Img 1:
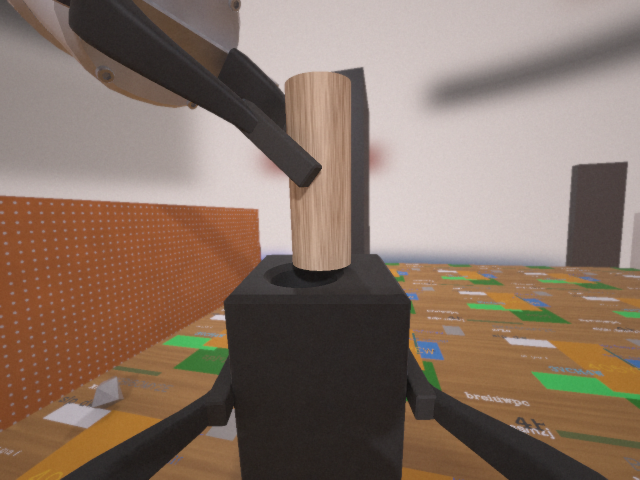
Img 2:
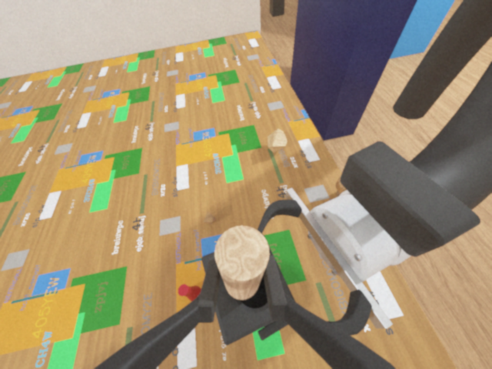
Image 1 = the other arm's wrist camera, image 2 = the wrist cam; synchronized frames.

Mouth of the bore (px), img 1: (304, 272)
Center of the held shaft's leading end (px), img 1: (322, 261)
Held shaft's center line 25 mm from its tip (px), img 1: (320, 183)
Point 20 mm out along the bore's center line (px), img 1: (301, 208)
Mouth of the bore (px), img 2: (254, 286)
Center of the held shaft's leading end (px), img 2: (242, 280)
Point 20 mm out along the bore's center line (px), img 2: (256, 279)
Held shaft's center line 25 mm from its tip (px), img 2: (242, 269)
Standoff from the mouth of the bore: 2.0 mm
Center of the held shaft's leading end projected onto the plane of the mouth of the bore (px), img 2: (242, 281)
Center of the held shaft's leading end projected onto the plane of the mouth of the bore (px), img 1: (322, 267)
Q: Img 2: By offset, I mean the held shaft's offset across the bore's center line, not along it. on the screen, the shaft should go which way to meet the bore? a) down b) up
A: a
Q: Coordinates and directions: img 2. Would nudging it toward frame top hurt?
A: Yes
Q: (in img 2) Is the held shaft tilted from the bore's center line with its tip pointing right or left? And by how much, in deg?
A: 0°
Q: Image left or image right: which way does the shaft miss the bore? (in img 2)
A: Image left
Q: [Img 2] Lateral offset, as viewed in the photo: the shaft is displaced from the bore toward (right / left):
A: Left
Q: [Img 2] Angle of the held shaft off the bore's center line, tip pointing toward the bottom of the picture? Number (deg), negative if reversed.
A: 0
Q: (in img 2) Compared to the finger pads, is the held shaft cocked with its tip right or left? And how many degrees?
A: 0°
